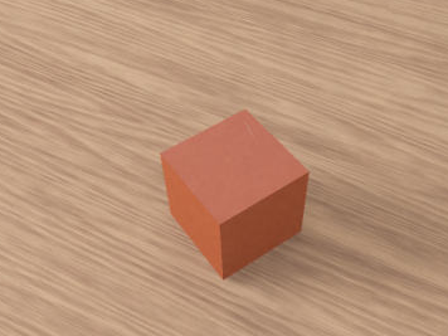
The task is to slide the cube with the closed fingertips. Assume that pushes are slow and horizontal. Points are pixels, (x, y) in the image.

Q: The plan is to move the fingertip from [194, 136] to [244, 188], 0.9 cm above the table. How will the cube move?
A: It slides, and turns clockwise by about 45° (seen from above).
